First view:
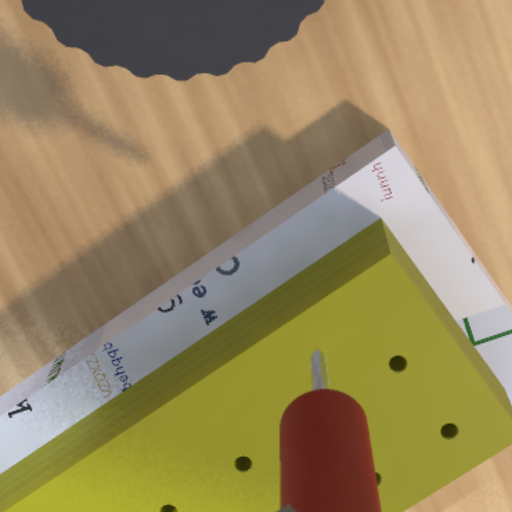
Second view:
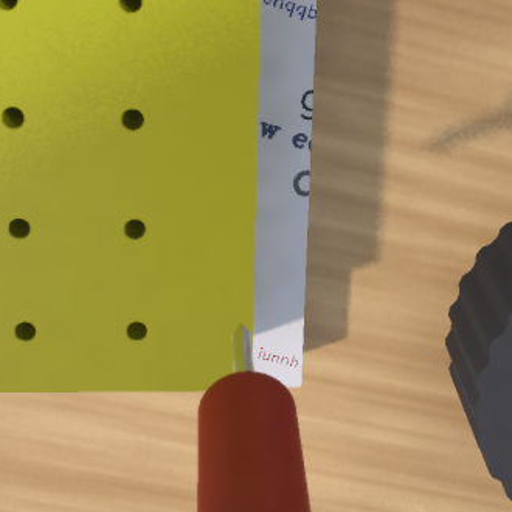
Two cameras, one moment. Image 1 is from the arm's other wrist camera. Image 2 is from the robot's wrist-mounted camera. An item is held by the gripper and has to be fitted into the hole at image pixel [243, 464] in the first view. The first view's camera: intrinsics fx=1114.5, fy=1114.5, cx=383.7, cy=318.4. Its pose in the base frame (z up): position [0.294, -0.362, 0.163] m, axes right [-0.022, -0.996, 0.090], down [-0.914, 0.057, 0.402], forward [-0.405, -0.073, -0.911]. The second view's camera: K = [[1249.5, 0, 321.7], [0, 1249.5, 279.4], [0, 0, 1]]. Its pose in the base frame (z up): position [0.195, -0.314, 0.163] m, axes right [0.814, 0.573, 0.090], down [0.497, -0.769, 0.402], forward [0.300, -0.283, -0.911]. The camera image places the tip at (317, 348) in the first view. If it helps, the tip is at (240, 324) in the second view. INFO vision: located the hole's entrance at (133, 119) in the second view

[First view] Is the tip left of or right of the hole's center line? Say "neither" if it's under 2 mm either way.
Right
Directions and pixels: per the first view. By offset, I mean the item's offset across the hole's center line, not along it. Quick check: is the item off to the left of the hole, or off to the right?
It's off to the right.
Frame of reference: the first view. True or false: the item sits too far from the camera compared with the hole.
False
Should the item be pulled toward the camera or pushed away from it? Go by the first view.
pushed
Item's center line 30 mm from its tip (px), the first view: (327, 473)
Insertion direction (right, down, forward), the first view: [-0.09, -0.40, 0.91]
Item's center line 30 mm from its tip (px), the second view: (250, 465)
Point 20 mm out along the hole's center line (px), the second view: (123, 177)
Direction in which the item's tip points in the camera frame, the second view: [-0.09, -0.40, 0.91]
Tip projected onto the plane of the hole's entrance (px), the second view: (238, 291)
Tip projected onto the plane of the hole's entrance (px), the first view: (314, 319)
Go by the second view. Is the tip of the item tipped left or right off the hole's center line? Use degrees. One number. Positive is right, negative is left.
0
